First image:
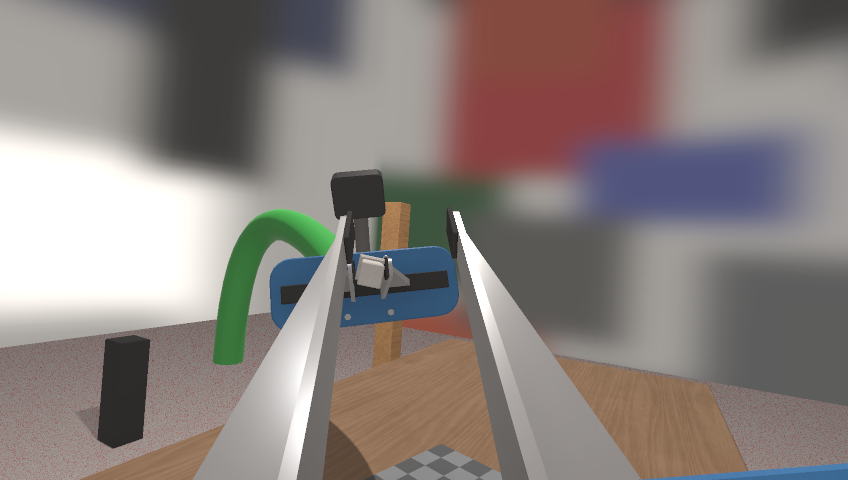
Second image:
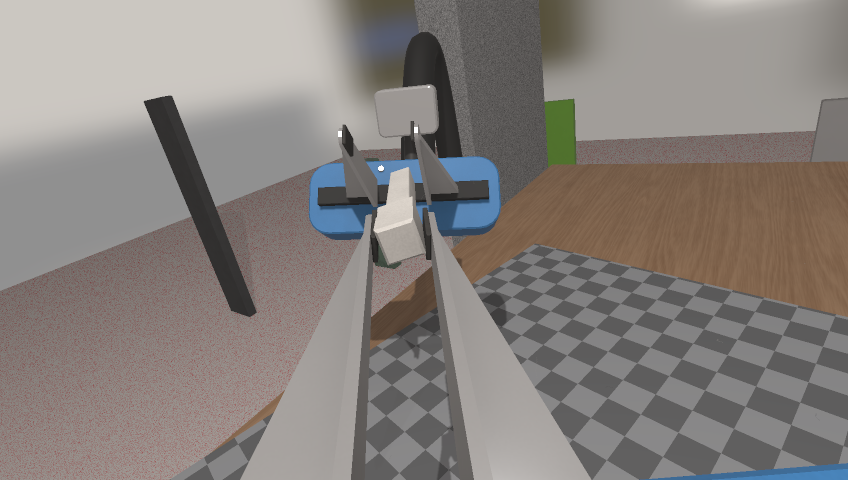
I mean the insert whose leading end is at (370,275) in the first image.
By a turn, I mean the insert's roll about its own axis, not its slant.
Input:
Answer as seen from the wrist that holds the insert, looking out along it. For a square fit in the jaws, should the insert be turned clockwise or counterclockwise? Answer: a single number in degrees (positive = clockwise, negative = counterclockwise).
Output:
17
